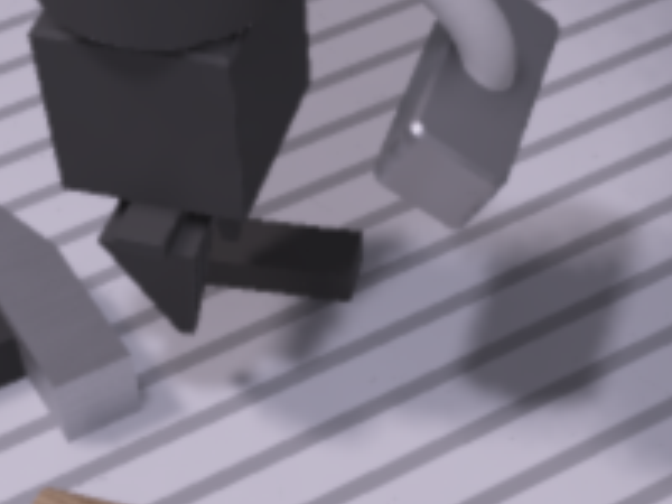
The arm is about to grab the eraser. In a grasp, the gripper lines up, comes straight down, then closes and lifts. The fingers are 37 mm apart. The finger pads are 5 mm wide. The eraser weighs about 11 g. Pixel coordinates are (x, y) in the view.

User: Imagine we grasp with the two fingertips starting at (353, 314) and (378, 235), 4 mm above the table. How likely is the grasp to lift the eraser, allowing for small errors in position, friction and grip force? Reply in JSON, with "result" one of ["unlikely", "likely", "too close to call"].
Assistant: {"result": "too close to call"}
